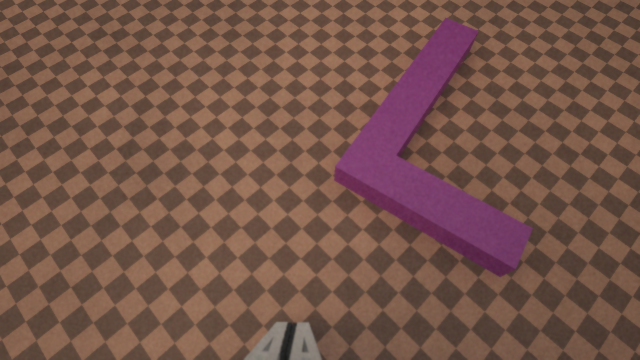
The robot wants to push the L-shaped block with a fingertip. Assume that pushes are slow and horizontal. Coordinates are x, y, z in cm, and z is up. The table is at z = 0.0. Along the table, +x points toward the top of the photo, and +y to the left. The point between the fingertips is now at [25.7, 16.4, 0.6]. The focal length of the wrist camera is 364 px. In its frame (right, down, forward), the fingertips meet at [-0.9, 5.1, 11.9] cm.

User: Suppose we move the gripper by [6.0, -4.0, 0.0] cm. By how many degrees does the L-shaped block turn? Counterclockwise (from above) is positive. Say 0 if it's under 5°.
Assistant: 0
